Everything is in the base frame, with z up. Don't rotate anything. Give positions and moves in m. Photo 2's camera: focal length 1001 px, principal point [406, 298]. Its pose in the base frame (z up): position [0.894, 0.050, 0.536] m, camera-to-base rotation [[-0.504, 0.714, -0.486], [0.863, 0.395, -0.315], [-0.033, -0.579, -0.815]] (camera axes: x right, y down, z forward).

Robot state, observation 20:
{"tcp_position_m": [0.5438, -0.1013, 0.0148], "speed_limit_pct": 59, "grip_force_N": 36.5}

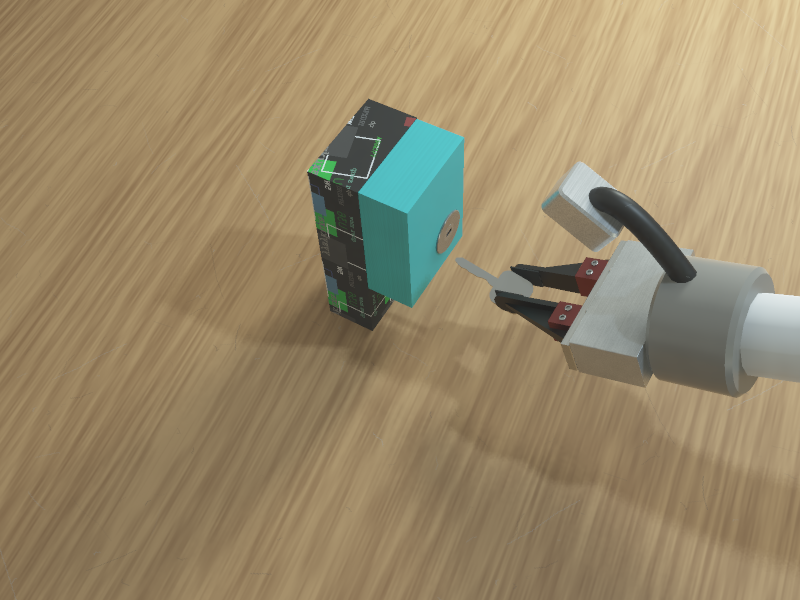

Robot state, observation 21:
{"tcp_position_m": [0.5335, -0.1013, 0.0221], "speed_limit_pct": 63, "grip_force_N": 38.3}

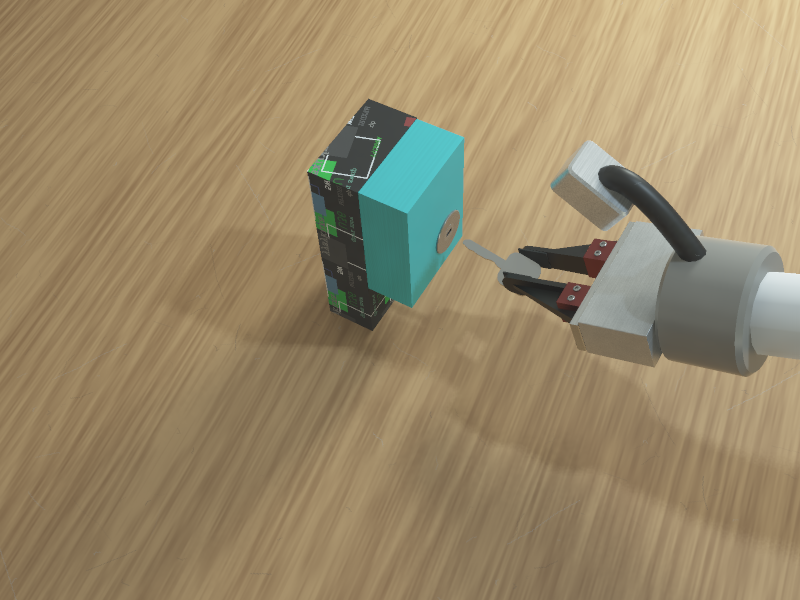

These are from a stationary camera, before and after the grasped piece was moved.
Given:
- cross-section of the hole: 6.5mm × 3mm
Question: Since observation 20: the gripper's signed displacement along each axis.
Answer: [-0.0103, 0.0000, 0.0073]

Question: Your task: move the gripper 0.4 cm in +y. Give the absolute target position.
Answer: [0.5335, -0.0973, 0.0221]
